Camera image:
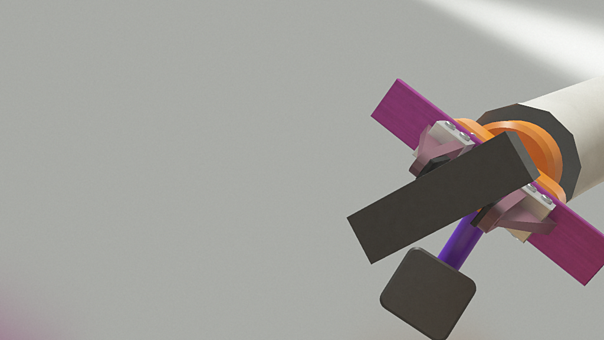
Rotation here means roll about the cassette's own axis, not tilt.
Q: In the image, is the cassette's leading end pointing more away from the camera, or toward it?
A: Toward
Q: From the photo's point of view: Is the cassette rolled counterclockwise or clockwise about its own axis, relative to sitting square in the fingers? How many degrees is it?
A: Clockwise, 23°
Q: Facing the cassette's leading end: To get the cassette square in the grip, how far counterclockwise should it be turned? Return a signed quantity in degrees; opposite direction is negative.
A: 23
